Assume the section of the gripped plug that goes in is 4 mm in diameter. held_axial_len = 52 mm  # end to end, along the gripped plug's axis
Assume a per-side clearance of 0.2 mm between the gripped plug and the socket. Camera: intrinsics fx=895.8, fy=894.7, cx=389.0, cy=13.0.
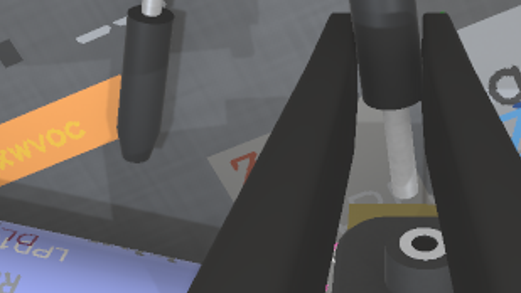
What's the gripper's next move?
Swing the gripped plug's back end 6.1 deg right, pivoting on its tip. Move the gripped plug 3 mm right. Then guide it straight in.

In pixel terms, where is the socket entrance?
(424, 243)

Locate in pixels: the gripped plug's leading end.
(406, 194)

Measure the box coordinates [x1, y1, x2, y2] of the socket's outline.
[411, 235, 438, 252]

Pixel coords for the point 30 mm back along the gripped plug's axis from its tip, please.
(385, 20)

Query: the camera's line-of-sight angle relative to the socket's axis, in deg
52.5 deg

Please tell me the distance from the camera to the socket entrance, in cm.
14.8 cm

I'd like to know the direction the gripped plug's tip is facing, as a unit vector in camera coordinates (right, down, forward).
[0.11, 0.91, 0.41]

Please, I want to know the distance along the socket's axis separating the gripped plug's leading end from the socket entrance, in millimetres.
9 mm

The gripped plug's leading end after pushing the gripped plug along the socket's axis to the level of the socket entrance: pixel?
(405, 243)

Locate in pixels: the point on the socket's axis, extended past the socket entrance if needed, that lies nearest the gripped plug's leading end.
(425, 194)

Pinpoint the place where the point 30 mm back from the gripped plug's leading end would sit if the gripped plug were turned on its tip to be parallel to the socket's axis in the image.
(407, 17)
